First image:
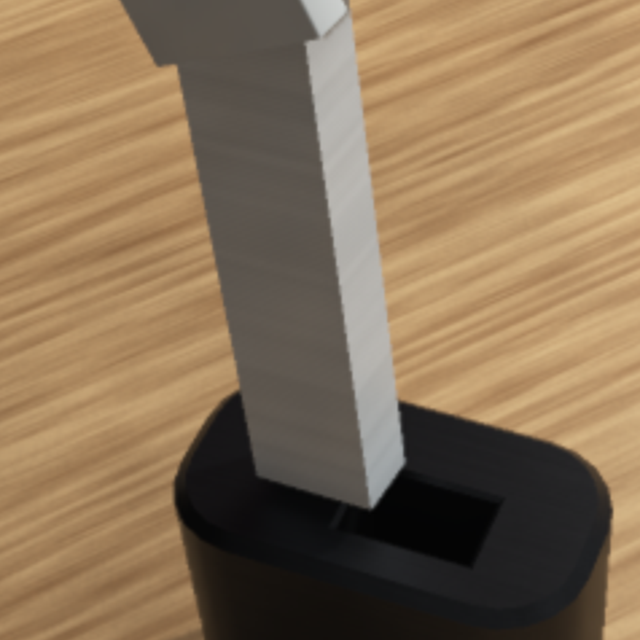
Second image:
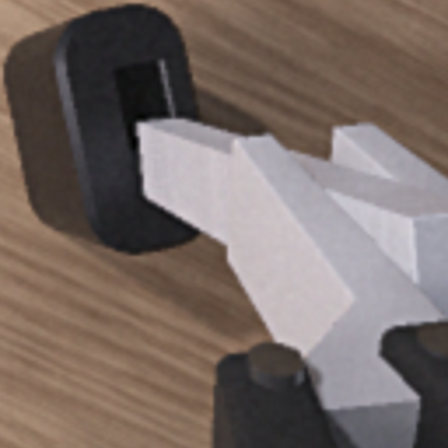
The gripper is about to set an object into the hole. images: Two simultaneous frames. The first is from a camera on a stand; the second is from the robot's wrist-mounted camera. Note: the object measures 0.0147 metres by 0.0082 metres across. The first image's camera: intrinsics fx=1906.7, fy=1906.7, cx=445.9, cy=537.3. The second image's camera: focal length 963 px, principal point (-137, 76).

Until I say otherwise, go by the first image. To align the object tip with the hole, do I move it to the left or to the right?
Right

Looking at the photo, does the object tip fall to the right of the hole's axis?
No
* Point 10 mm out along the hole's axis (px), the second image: (166, 103)
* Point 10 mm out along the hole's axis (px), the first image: (414, 456)
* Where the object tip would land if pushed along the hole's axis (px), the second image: (156, 156)
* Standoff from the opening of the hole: 3 mm

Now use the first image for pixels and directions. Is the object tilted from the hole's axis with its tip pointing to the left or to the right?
Right

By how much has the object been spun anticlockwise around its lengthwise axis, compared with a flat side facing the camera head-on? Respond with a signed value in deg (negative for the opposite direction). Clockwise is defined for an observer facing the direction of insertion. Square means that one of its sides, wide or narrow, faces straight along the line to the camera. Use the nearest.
-35

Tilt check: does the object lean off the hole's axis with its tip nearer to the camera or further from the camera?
Nearer
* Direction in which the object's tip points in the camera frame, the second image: [-0.01, -0.05, 1.00]
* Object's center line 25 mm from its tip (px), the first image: (303, 297)

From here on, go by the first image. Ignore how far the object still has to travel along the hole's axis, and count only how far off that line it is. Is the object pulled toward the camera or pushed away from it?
pushed

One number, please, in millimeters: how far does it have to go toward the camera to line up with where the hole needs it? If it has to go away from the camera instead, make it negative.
+5 mm
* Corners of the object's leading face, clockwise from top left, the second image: (137, 122), (178, 117), (185, 191), (144, 195)
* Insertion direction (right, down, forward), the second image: [-0.09, 0.06, 0.99]
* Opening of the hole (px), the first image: (417, 512)
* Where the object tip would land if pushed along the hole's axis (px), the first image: (332, 486)
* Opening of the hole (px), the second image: (146, 105)
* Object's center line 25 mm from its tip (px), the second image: (207, 176)
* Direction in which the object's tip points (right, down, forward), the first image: [0.07, 0.70, 0.71]
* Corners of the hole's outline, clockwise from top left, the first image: (368, 463), (498, 500), (468, 564), (335, 525)
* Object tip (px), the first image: (331, 471)
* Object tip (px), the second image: (161, 156)
